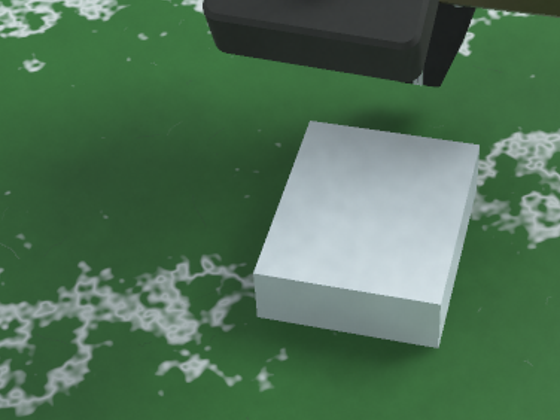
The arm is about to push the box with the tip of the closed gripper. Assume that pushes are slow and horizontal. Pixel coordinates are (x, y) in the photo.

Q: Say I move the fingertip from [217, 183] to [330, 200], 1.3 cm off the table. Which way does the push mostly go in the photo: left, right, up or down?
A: right

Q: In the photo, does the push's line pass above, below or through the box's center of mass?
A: Above it

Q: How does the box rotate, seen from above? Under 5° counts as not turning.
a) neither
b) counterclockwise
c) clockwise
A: c
